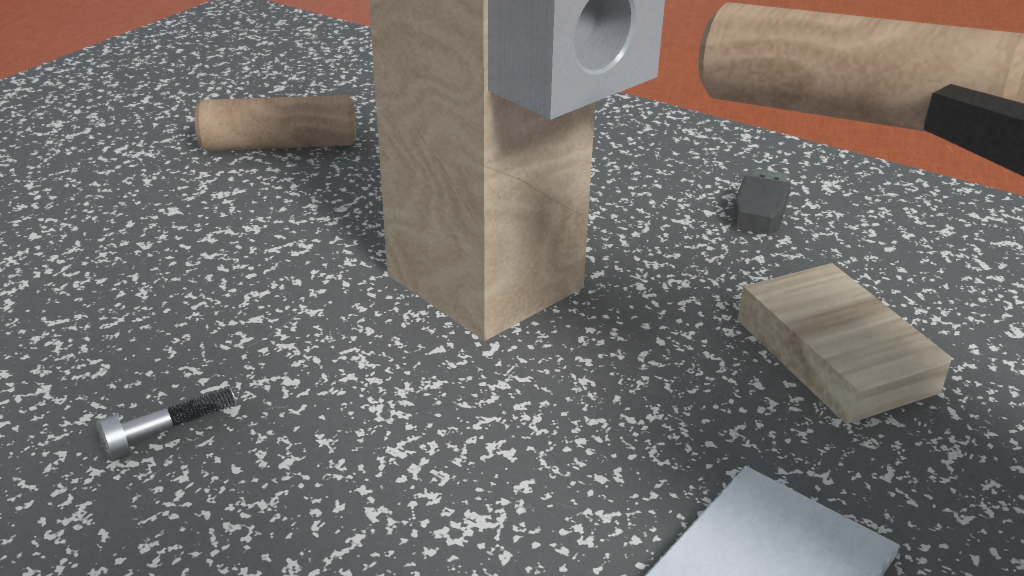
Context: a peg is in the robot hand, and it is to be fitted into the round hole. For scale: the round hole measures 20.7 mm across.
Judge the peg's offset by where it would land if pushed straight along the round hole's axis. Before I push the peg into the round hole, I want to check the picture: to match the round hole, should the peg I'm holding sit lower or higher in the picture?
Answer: lower
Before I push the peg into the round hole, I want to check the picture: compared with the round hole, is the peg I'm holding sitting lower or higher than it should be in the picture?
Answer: higher
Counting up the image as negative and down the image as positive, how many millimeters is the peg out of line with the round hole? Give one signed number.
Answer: -4.1 mm
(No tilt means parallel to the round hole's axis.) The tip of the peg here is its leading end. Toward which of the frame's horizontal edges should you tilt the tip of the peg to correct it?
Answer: Toward the top edge
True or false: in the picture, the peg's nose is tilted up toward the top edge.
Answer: False
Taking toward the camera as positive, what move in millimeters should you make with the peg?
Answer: -12.5 mm
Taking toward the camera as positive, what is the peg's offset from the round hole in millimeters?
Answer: 12.5 mm
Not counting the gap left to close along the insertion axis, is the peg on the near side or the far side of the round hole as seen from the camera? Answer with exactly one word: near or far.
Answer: near
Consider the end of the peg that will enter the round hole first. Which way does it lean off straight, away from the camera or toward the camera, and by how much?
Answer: Toward the camera, 11°
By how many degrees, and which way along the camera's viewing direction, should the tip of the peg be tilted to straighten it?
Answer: 11° away from the camera
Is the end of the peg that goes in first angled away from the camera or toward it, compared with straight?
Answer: toward
